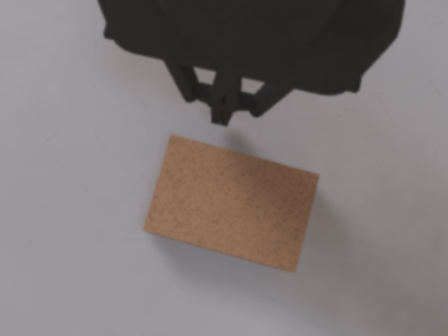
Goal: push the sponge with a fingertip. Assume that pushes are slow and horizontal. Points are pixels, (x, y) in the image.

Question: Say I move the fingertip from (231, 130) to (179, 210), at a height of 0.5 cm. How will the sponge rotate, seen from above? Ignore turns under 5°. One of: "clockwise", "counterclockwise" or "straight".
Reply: counterclockwise
